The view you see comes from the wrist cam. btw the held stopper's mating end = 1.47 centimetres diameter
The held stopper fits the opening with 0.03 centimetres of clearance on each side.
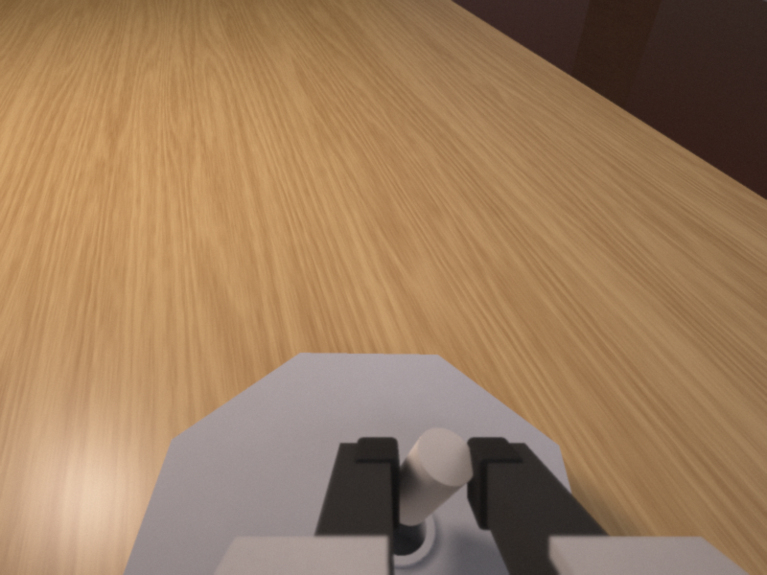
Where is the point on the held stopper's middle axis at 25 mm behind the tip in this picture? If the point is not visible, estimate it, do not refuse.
[445, 456]
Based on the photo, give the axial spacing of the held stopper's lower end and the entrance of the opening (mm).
13.9 mm
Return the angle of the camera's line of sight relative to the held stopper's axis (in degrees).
34°
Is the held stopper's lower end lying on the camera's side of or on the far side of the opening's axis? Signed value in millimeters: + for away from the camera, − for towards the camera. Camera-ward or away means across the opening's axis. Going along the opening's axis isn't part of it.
2.3
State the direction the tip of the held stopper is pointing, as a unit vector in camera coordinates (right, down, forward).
[-0.36, 0.70, 0.62]
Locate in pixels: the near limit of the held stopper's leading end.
[405, 524]
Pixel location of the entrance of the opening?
[401, 528]
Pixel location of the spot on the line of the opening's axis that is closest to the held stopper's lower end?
[402, 508]
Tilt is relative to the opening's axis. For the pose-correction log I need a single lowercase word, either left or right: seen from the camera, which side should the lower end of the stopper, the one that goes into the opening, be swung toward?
right
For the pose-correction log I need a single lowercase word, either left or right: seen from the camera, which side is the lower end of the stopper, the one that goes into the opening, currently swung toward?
left
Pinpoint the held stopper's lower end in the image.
[406, 500]
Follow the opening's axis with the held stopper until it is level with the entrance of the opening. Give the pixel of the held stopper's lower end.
[405, 520]
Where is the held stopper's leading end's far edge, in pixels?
[407, 478]
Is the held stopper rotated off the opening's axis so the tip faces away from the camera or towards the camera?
Towards
